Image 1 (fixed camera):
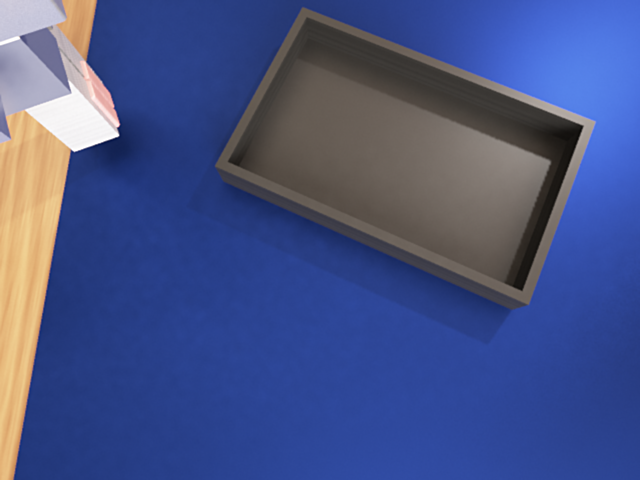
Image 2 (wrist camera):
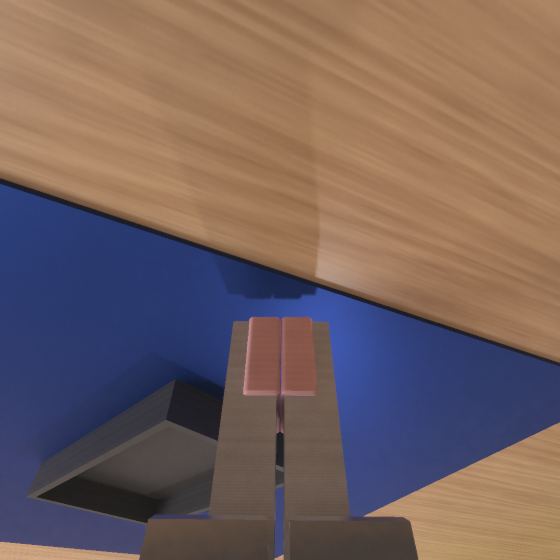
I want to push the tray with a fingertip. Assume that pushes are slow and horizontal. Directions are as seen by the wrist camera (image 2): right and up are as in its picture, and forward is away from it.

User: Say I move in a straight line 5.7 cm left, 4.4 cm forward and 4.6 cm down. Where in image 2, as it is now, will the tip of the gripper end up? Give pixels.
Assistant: (149, 429)

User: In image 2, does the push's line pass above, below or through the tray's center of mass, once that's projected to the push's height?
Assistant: Above it

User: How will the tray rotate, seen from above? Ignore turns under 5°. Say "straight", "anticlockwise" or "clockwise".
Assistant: anticlockwise

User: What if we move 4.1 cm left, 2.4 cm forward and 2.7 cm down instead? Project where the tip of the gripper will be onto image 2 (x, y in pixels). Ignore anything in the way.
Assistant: (173, 402)

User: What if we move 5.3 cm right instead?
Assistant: (447, 340)
